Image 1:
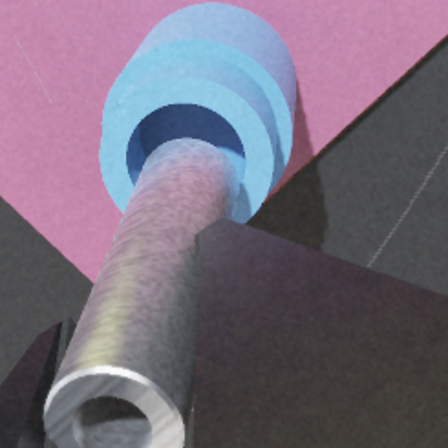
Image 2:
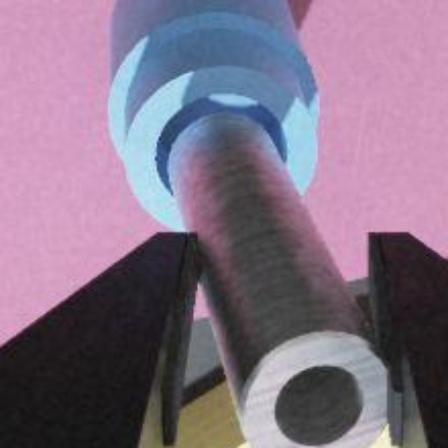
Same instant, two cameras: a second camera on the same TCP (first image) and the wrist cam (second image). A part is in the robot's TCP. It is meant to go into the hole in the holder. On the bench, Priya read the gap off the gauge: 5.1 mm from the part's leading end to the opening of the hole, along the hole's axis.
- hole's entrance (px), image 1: (185, 160)
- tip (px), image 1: (189, 183)
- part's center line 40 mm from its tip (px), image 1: (125, 388)
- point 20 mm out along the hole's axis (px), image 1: (163, 221)
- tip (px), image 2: (222, 163)
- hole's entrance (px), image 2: (221, 154)
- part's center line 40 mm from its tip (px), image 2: (302, 364)
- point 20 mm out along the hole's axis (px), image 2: (237, 248)
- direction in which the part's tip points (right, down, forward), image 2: [-0.20, -0.26, 0.94]
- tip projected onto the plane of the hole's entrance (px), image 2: (218, 142)
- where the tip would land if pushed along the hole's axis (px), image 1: (194, 169)

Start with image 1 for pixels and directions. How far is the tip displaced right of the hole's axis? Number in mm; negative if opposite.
1

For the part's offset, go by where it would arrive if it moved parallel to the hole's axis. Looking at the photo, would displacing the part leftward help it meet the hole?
Yes

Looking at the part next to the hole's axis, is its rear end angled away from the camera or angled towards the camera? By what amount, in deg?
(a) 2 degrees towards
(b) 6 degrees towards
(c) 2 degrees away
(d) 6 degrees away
d

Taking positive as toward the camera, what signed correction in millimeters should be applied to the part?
+1 mm

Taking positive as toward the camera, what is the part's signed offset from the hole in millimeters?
-1 mm

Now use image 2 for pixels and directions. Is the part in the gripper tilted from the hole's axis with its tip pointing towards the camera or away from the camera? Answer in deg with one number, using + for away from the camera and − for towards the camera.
4

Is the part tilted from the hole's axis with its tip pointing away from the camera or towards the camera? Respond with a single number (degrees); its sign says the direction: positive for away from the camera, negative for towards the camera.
4
